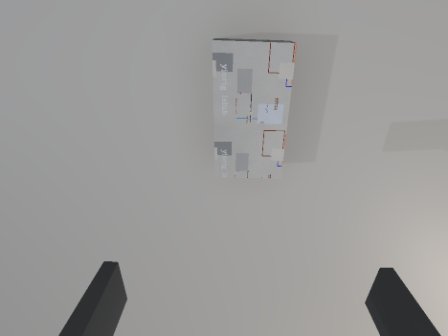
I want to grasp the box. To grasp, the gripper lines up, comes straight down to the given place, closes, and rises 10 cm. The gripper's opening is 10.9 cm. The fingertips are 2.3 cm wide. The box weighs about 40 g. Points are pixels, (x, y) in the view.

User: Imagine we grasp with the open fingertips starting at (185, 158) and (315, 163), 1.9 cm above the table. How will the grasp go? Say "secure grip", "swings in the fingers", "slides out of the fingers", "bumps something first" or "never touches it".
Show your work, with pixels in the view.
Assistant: Way in: clear.
The fingers overlap it by 1.2 cm from their tips.
Width at the pads: 5.4 cm
Once gripped, the pads press on it head-on.
Weight: about 40 g
Center of mass: (250, 113), 4.0 cm horizontally from the middle of where it's gripped
The pads can hold that.
Answer: secure grip
